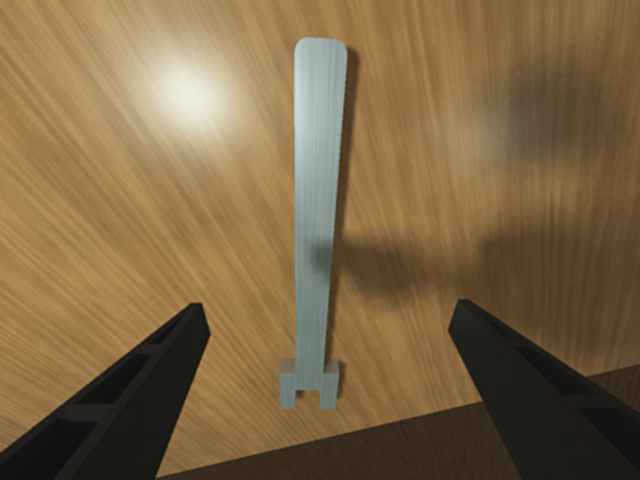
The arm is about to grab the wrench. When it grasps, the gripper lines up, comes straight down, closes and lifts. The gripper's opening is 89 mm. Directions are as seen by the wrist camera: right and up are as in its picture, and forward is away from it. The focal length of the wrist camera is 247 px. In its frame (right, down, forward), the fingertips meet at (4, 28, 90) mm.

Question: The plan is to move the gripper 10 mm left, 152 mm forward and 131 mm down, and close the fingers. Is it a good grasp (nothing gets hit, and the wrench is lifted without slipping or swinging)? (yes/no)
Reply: no

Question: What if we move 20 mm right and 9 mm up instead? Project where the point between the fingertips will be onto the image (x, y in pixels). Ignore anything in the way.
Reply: (386, 292)

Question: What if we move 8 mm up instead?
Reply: (330, 294)

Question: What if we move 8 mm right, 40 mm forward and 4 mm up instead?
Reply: (342, 285)

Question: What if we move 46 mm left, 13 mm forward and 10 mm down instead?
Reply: (217, 331)
